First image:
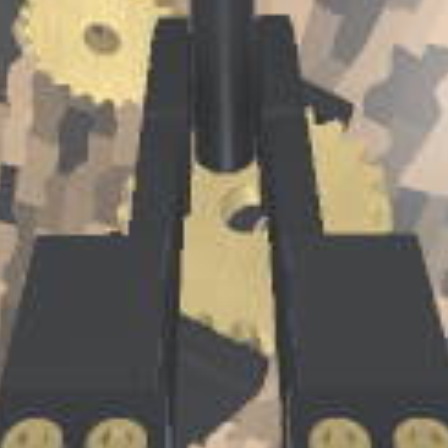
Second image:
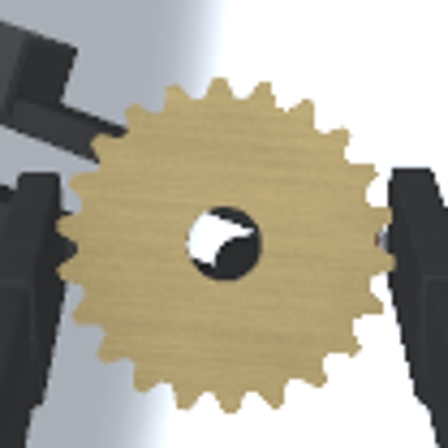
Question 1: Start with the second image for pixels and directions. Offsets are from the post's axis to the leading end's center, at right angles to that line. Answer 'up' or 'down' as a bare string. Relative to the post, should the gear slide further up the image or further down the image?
down

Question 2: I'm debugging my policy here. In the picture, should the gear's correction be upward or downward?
Downward

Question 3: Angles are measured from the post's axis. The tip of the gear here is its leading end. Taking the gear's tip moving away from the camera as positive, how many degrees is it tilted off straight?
18°

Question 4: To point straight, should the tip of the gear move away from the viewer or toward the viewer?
toward
